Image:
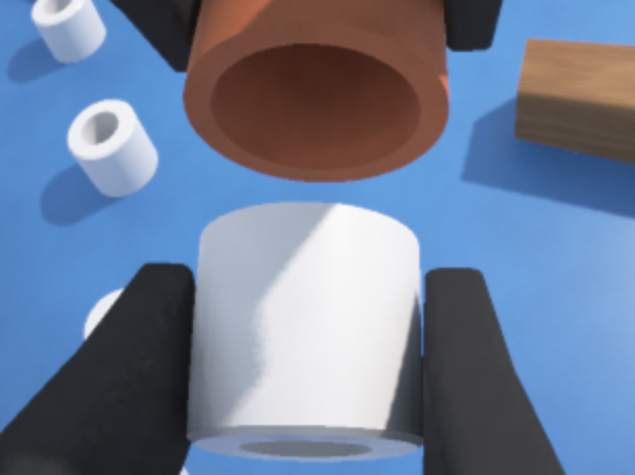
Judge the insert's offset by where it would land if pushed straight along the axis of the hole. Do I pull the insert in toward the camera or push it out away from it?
Pull it in toward the camera, 4.2 mm.
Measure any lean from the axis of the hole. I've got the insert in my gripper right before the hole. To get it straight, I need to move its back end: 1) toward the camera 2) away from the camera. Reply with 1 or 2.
1
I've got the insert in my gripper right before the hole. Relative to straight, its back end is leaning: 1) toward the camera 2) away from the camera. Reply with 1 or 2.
2
